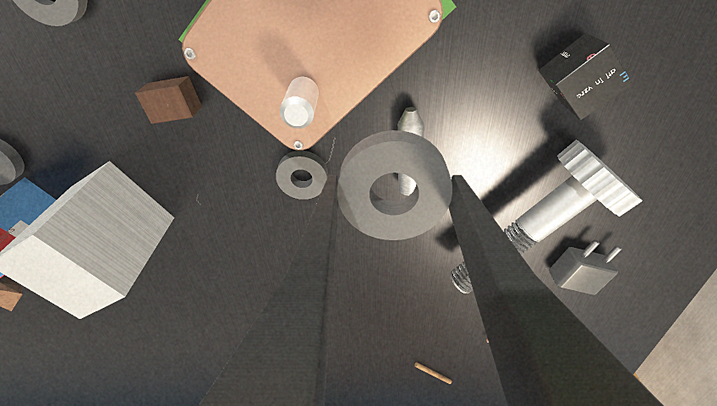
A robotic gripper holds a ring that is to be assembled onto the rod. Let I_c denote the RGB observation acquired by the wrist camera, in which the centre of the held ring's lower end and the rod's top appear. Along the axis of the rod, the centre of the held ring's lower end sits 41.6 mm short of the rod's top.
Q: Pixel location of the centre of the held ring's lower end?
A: (393, 181)
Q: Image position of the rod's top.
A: (296, 115)
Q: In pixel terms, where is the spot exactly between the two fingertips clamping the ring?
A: (393, 188)
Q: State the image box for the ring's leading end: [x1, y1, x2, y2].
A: [339, 130, 447, 225]
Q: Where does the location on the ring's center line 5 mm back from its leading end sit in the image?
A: (393, 189)
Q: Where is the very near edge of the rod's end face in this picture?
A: (296, 103)
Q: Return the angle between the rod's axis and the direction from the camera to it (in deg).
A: 25.4°
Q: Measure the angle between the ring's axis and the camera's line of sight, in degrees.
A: 29.0°
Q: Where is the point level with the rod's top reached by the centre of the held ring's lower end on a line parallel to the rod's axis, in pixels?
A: (385, 121)
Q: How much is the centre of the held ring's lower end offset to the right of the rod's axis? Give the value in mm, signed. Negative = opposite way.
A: 34.3
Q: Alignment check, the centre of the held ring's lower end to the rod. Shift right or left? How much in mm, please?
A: Left, 34.3 mm
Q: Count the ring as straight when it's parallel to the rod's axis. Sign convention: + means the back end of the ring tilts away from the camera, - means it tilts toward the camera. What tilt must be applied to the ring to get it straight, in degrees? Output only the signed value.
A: +4.4
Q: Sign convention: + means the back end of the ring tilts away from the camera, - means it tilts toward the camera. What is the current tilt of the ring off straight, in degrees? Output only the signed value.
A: -4.4
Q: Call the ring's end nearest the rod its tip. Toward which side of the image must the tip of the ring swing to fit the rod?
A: Left
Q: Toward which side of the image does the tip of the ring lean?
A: Right
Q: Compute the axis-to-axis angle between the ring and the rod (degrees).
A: 5.4°
